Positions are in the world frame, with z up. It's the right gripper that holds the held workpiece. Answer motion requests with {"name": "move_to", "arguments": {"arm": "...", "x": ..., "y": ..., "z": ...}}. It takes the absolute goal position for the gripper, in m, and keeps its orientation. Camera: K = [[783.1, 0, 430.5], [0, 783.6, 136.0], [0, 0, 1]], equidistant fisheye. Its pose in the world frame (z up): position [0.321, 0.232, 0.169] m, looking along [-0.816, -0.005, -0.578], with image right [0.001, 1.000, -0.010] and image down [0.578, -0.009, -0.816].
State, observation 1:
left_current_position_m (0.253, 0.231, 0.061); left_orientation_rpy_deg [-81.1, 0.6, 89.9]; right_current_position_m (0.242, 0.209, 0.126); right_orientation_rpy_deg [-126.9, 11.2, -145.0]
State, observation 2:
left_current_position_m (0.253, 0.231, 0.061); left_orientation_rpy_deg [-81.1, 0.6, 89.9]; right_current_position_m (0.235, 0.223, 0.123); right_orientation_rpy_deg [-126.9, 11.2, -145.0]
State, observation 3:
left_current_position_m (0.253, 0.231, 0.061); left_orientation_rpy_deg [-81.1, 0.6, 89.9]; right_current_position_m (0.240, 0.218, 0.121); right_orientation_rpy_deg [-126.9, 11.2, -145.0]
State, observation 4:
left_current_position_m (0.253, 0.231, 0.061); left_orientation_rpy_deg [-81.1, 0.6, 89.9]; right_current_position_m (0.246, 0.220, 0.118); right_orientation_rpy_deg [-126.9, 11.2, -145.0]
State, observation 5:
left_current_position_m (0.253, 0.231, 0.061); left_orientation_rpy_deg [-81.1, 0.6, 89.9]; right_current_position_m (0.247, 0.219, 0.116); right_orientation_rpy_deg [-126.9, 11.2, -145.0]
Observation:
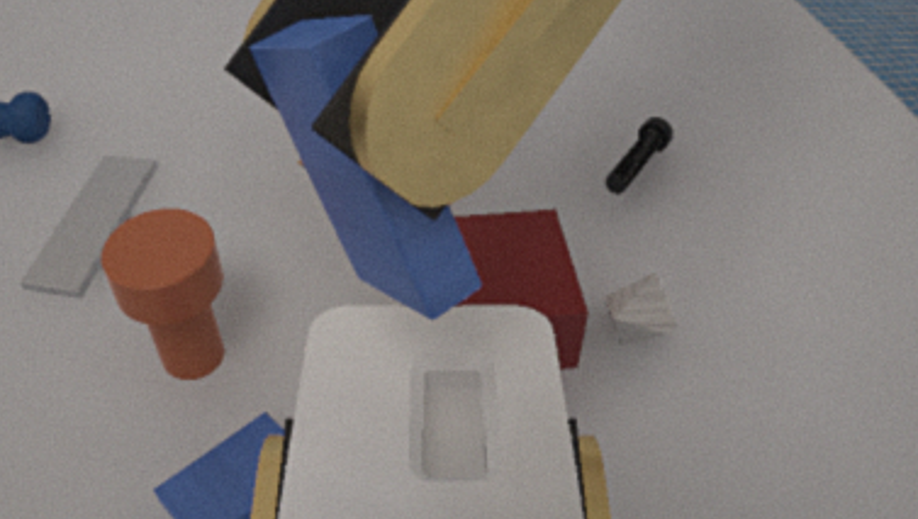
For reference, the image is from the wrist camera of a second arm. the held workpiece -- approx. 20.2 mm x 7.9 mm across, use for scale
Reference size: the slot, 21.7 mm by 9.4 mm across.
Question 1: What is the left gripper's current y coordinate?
0.231

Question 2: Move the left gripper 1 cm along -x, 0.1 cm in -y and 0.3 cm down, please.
{"name": "move_to", "arguments": {"arm": "left", "x": 0.243, "y": 0.230, "z": 0.058}}
